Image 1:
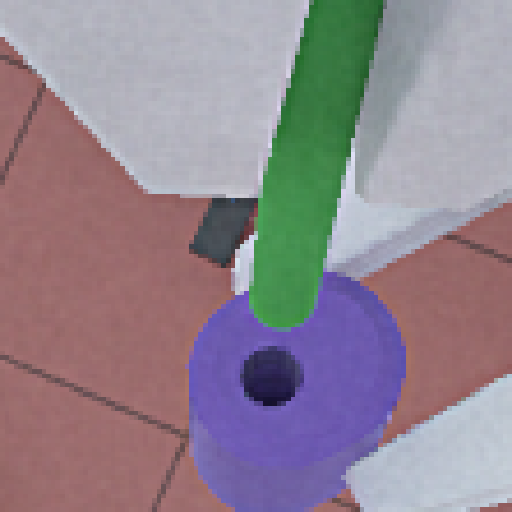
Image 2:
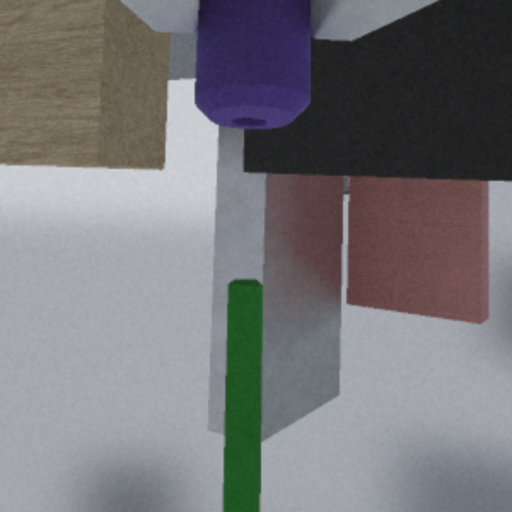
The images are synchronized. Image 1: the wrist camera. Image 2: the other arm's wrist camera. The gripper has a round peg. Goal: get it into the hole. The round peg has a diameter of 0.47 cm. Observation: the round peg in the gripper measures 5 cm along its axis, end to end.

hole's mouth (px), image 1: (271, 375)
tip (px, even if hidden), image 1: (282, 300)
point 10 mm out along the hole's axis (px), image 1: (275, 343)
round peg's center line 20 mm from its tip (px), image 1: (298, 204)
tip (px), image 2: (245, 279)
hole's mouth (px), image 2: (249, 122)
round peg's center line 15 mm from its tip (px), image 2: (243, 398)
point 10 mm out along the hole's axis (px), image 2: (247, 193)
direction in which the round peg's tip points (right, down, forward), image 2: [0.03, -0.97, 0.23]
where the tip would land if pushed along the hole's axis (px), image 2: (249, 122)
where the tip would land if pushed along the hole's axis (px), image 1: (271, 375)
